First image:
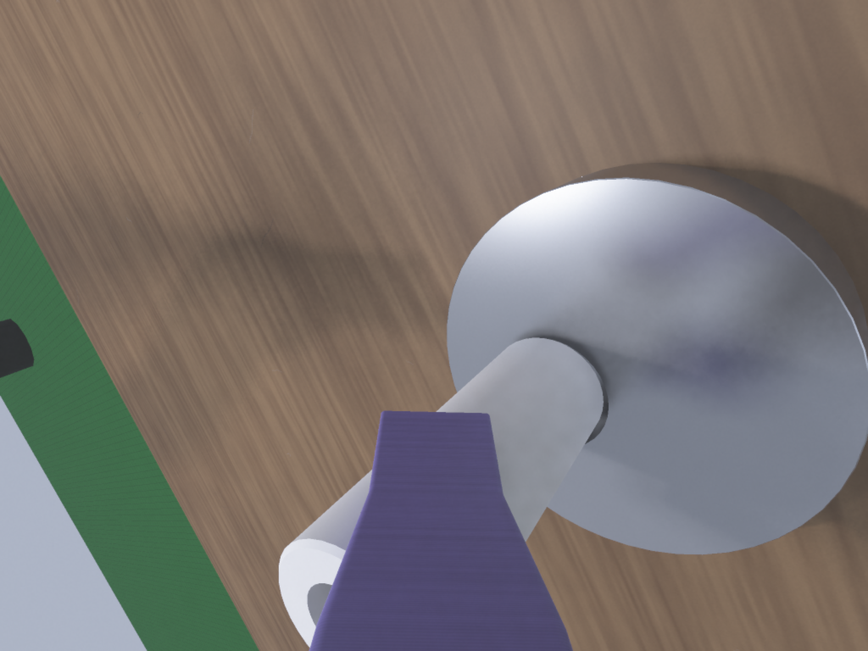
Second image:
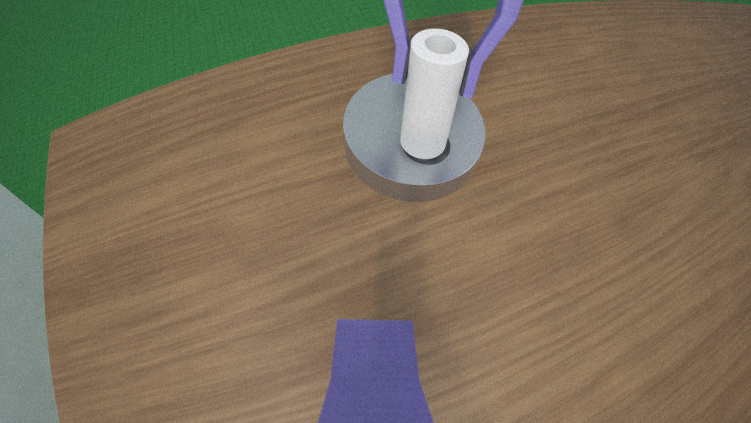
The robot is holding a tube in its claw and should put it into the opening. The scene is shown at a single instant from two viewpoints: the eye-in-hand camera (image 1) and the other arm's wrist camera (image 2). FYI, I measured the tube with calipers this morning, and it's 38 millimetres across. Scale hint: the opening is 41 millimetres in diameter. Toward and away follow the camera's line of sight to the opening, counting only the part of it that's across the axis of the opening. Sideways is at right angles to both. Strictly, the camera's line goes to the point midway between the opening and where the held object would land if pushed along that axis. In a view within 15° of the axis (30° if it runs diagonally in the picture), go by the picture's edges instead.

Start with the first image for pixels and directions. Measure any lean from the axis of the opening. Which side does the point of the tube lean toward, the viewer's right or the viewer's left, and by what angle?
The viewer's left, 1.8°

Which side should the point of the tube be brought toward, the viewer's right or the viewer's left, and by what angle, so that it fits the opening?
The viewer's right, 1.8°

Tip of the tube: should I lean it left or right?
Right.

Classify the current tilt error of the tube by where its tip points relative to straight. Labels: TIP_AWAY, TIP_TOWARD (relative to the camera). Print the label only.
TIP_AWAY

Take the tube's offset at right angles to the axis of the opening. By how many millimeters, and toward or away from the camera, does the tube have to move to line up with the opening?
3 mm away from the camera.

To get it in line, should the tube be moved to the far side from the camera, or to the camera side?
To the far side from the camera, 3 mm.
